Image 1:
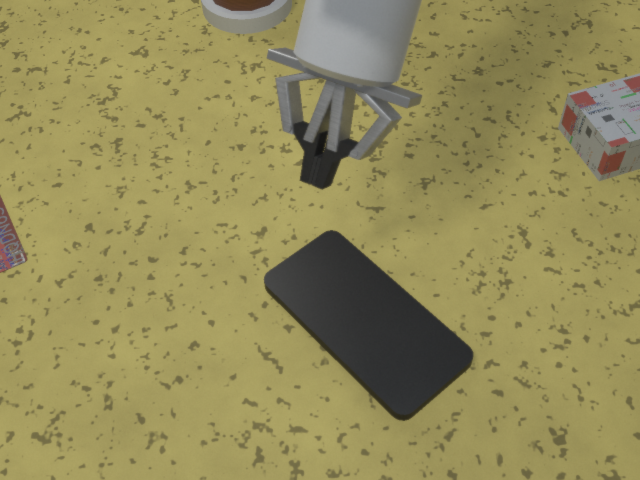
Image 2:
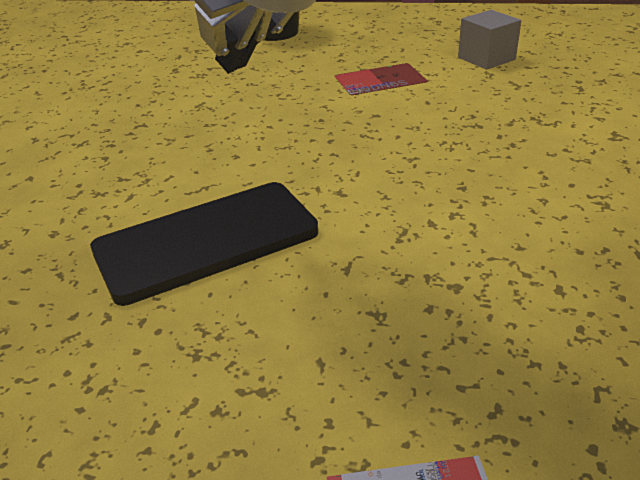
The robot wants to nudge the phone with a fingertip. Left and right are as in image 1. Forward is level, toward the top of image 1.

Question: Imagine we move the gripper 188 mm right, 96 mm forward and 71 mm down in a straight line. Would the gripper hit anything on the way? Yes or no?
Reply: No
